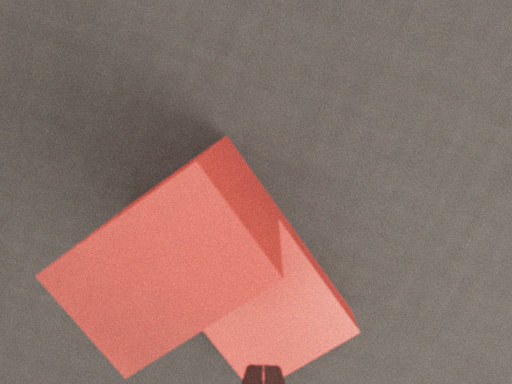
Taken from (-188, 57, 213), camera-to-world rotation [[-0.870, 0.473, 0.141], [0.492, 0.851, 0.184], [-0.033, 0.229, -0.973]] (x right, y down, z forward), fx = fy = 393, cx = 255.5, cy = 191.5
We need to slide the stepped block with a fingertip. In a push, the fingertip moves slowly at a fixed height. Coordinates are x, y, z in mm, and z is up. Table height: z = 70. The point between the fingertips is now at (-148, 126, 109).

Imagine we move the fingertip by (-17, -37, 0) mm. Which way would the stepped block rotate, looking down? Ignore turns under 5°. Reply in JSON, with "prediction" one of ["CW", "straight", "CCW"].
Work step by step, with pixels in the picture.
The push goes from (263, 370) to (253, 243).
In the picture, it goes mostly up.
The center of mass is at (212, 255). Projected to the push's height, it's at (204, 276).
The push's line passes right of the center of mass.
Pushing up, right of the center of mass, turns it counterclockwise.
Answer: {"prediction": "CCW"}
